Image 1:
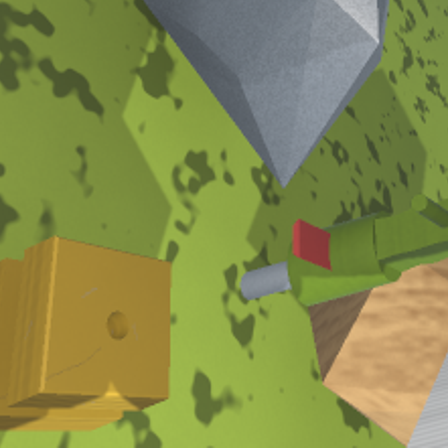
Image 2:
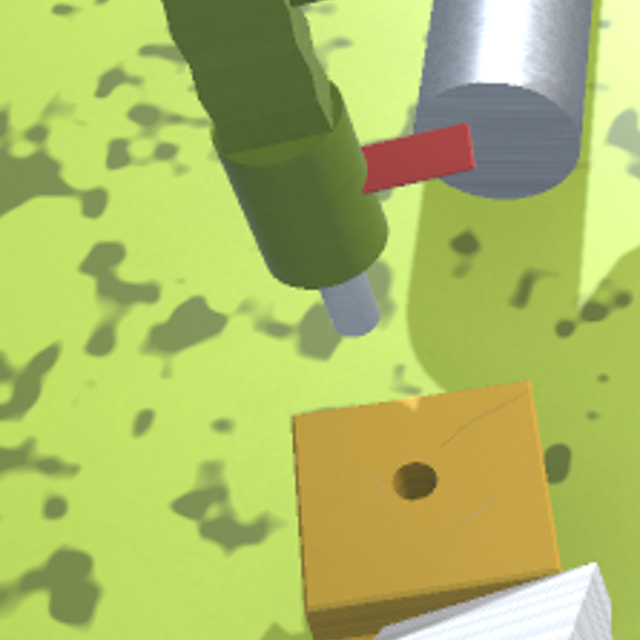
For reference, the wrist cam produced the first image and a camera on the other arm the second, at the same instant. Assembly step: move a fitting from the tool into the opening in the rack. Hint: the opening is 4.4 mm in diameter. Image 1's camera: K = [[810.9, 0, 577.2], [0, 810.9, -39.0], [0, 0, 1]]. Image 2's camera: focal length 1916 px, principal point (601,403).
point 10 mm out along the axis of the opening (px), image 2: (401,421)
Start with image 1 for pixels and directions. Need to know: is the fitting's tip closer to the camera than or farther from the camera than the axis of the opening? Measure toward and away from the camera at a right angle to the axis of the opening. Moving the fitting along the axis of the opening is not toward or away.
farther
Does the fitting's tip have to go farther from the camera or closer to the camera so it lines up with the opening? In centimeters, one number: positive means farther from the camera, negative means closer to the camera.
-0.11
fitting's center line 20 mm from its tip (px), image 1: (365,252)
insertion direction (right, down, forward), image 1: [-0.90, 0.42, 0.14]
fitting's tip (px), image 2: (357,320)
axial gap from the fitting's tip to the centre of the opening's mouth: 2.32 cm
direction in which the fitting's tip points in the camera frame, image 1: [-0.95, 0.30, 0.10]
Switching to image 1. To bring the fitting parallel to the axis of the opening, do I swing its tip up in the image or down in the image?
down
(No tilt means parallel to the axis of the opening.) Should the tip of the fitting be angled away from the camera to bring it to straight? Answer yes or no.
yes
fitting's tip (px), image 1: (247,286)
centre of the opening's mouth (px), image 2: (414,481)
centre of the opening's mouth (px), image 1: (117,325)
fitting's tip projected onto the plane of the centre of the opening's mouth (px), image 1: (127,338)
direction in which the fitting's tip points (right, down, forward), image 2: [0.17, 0.63, 0.76]
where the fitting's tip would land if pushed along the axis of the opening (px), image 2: (392,469)
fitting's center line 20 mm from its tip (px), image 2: (290,153)
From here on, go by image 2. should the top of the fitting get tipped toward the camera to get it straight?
yes
